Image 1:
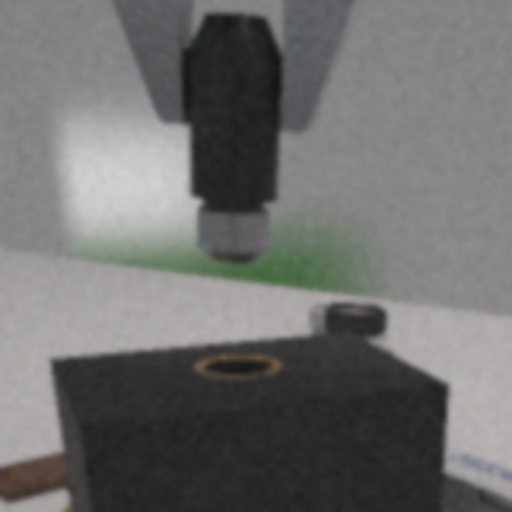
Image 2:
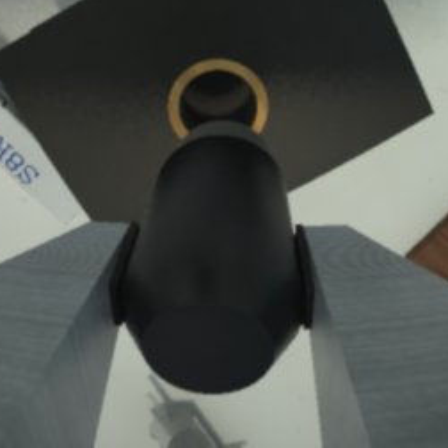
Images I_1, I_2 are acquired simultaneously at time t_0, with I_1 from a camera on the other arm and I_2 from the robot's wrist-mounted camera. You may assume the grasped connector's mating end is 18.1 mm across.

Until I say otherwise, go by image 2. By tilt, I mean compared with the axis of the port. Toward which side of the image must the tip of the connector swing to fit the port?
Left

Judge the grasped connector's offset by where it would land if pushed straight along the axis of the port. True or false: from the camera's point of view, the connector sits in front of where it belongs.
False
